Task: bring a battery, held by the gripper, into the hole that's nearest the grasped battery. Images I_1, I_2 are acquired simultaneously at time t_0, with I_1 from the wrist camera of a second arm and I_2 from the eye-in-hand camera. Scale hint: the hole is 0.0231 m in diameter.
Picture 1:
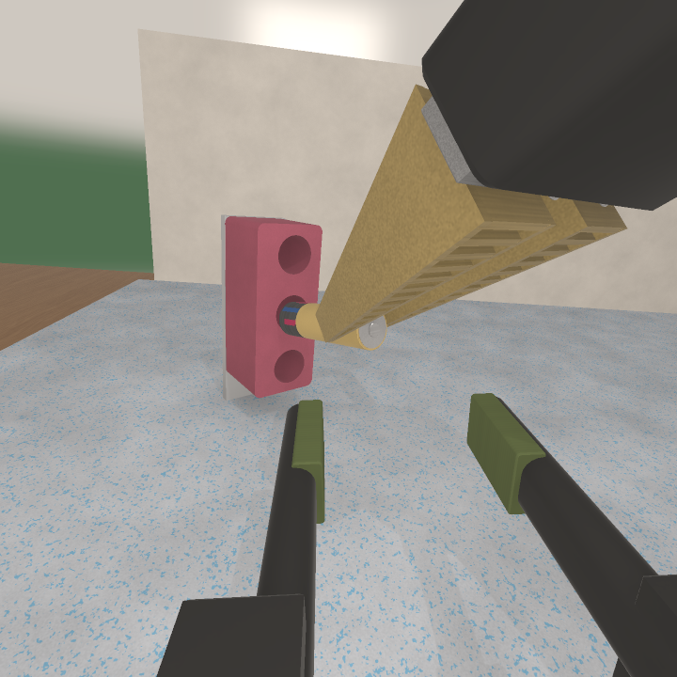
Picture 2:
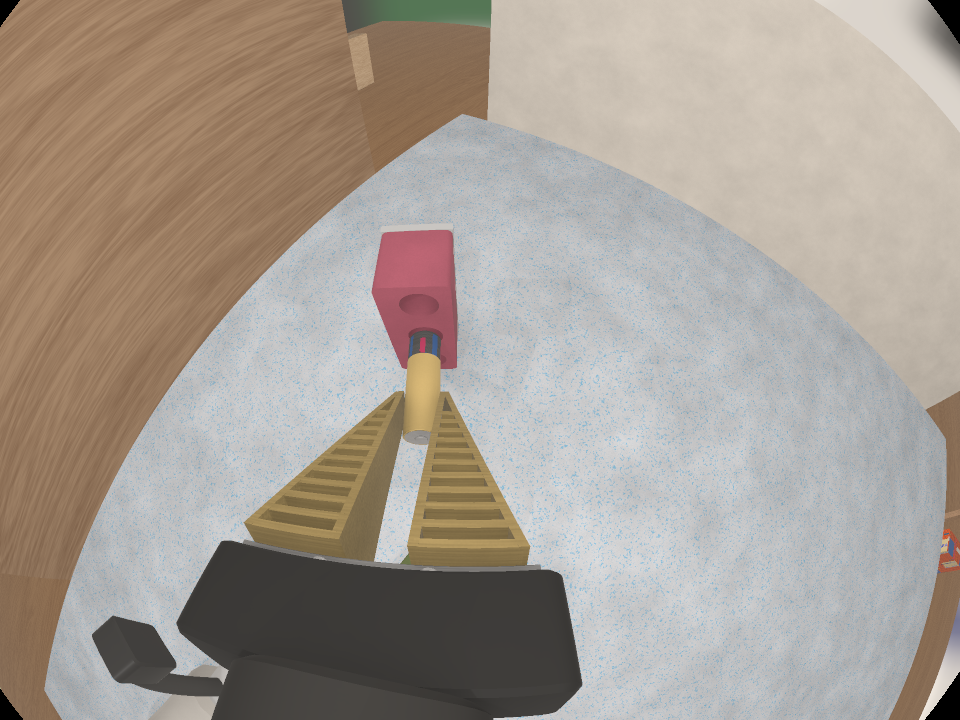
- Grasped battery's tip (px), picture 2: [425, 340]
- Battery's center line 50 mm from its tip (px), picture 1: [346, 325]
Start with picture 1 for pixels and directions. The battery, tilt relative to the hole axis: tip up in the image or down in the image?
Down
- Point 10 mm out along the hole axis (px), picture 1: [301, 317]
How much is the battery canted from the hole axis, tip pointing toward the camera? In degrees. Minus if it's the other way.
-4
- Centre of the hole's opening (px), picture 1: [292, 313]
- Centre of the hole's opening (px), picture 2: [425, 336]
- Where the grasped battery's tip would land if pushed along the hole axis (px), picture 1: [291, 317]
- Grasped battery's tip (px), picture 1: [293, 318]
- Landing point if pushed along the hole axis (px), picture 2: [425, 338]
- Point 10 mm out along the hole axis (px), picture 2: [425, 349]
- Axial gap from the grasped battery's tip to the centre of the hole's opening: 2 mm
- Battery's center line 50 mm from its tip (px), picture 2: [422, 406]
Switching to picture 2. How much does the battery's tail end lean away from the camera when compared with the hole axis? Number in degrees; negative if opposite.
-11
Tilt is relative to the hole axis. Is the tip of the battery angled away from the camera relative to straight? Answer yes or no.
yes
